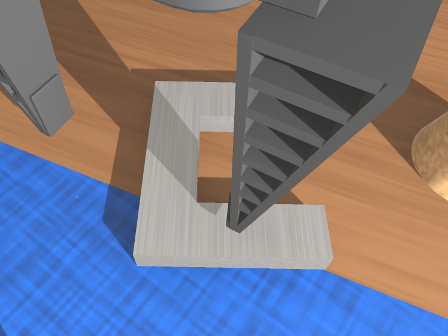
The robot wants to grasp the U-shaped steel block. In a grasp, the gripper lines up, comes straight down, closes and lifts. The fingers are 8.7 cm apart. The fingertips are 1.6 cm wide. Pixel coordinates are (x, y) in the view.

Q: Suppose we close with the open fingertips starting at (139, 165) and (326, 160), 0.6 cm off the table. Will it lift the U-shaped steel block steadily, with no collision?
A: Yes
